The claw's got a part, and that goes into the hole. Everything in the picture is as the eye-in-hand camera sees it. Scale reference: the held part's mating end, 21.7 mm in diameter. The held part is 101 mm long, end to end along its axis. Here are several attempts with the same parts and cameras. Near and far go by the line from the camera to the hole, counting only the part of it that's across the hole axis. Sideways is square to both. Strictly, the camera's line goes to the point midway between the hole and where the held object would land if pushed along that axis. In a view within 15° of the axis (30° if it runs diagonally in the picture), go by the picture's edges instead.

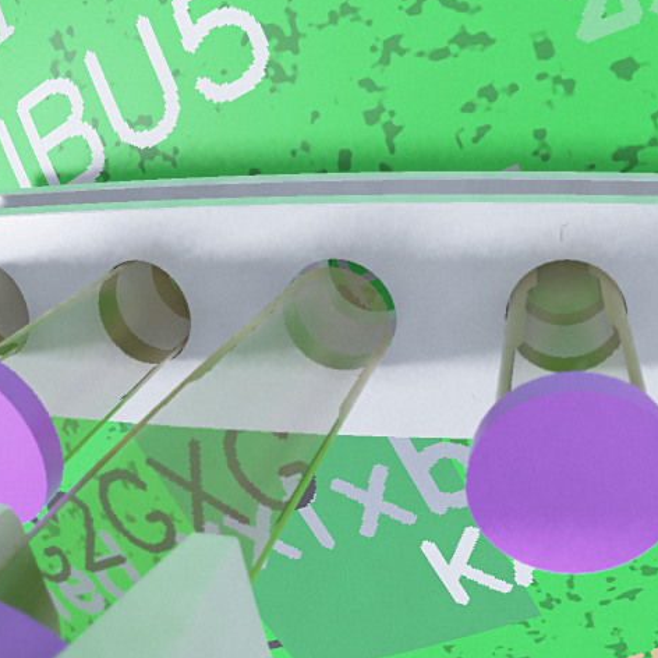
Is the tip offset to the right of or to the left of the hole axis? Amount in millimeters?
0 mm

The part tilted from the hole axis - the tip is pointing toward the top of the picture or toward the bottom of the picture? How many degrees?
1.4° down

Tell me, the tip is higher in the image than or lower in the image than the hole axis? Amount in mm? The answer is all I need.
0 mm

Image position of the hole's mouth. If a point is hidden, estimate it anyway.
[338, 316]

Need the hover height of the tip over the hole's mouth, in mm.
2

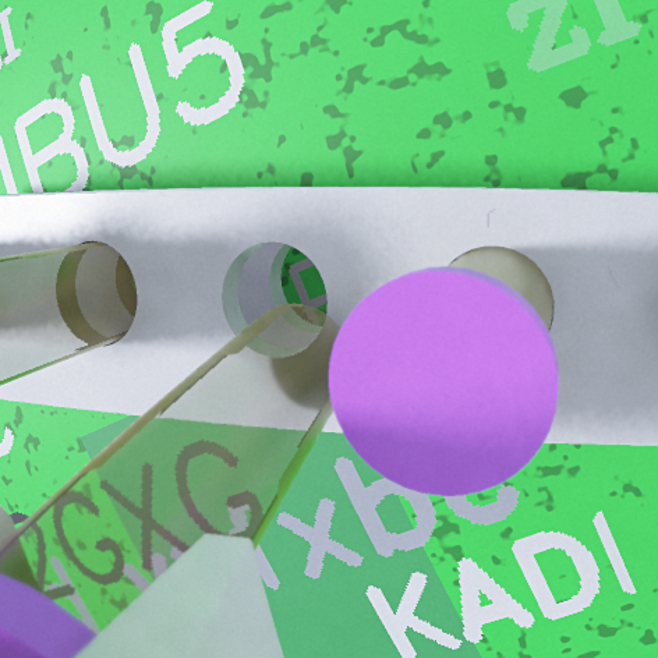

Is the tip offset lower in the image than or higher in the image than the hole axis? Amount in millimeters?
12 mm lower

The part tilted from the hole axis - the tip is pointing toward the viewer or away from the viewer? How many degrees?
2.5° away

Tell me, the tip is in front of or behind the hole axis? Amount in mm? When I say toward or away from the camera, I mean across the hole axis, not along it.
0 mm

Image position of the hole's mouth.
[273, 300]

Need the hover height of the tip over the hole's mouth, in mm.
2

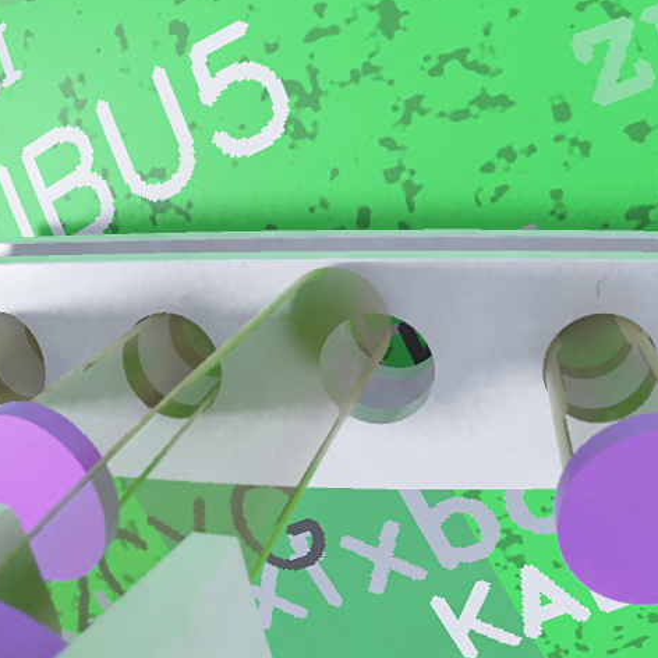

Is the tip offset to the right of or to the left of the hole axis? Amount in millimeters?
11 mm left

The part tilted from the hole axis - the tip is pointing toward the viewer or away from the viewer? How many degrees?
5.8° toward

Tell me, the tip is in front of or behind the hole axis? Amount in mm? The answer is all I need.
5 mm in front

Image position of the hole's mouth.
[376, 370]

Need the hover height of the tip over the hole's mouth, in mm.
1

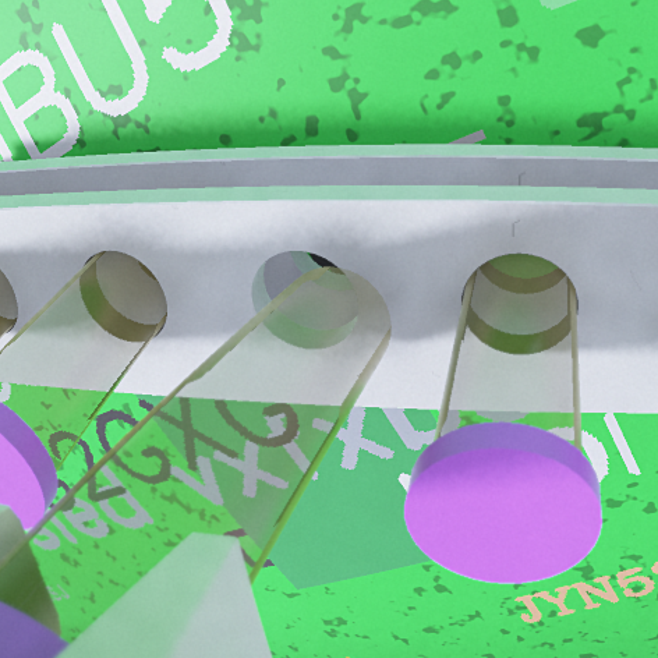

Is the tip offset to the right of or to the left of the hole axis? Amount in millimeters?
7 mm right

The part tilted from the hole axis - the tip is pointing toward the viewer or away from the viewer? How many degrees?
9.3° away

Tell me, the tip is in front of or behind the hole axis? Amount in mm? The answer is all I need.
5 mm in front

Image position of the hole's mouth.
[304, 301]

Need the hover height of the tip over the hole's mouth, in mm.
8

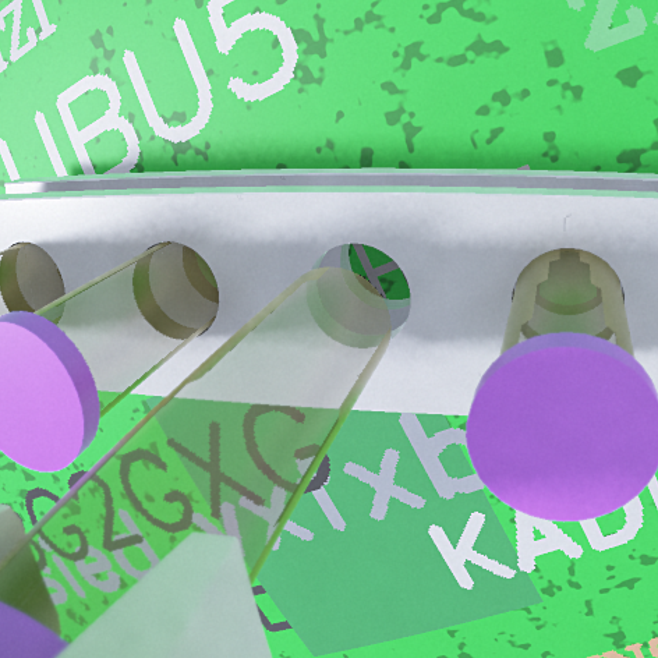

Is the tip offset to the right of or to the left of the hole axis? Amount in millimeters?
0 mm

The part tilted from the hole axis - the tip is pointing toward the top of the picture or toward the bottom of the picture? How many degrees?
0.0°

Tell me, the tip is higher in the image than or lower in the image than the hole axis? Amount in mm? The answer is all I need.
0 mm

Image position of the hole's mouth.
[357, 297]

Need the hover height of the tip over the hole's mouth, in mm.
15

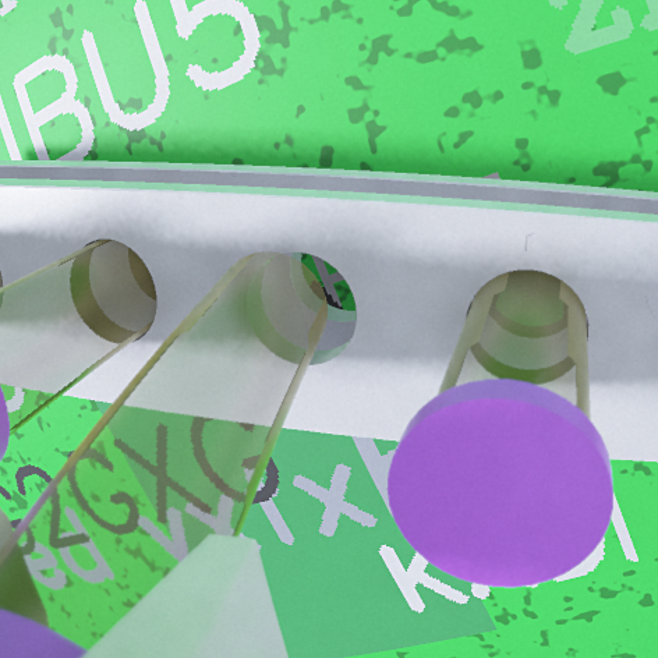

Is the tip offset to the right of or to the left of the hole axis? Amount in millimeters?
5 mm left

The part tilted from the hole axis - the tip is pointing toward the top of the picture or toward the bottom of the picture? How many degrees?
2.4° up

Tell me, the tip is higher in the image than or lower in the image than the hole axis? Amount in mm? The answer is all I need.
1 mm higher

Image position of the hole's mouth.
[300, 310]

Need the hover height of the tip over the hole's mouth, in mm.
1
